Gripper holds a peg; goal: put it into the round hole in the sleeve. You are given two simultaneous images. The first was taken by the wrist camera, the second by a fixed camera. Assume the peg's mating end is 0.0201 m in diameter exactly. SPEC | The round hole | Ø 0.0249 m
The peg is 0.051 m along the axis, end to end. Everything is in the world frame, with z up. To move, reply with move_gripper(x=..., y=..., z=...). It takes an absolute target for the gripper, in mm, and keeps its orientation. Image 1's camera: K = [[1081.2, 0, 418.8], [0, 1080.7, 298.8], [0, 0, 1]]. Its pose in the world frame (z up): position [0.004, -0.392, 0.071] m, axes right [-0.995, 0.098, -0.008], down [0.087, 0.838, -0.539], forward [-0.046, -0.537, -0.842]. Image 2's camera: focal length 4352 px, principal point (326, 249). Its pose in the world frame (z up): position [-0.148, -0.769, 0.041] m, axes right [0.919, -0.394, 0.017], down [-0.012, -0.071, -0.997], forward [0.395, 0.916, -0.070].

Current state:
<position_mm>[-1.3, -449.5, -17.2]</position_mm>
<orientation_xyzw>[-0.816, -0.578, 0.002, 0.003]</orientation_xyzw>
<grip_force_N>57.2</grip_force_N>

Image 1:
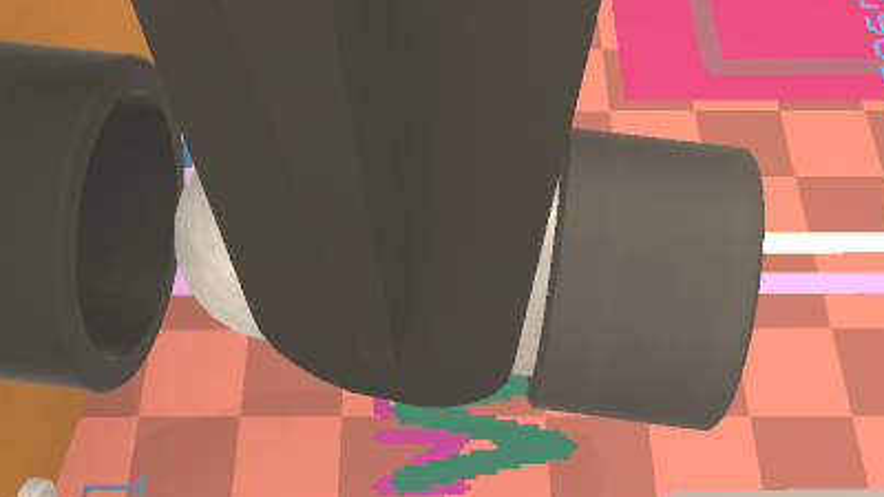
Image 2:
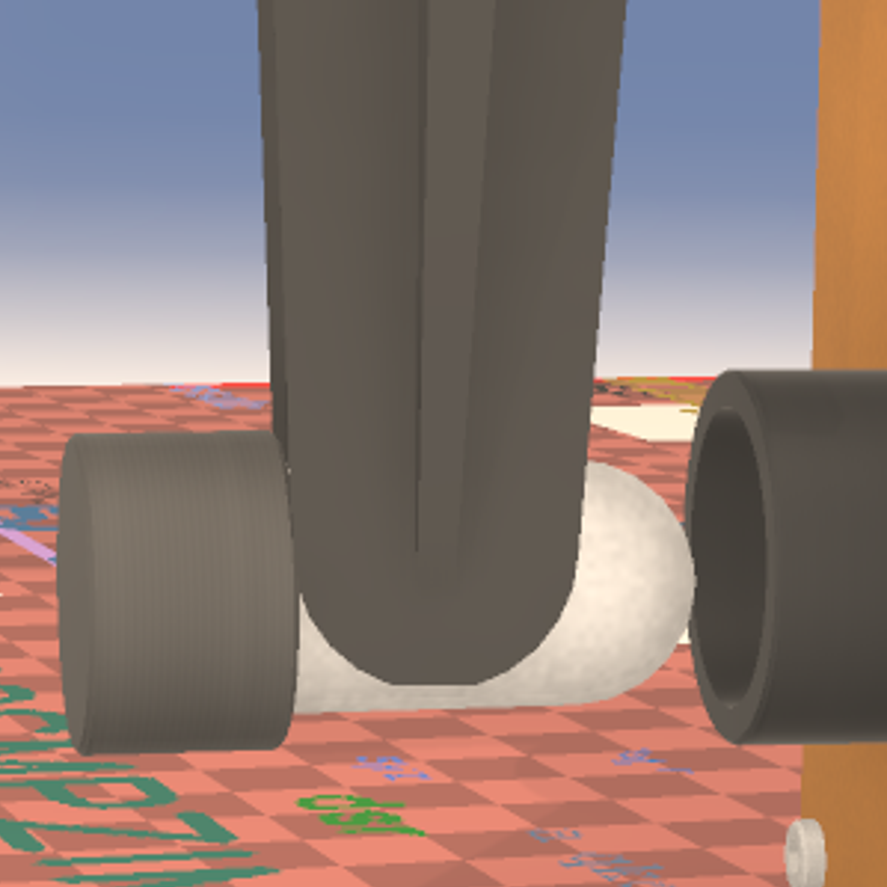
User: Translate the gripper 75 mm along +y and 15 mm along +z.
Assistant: move_gripper(x=-1.3, y=-374.5, z=-2.2)

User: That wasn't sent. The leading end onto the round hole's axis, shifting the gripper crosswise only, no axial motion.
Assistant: move_gripper(x=-0.8, y=-447.4, z=-15.7)
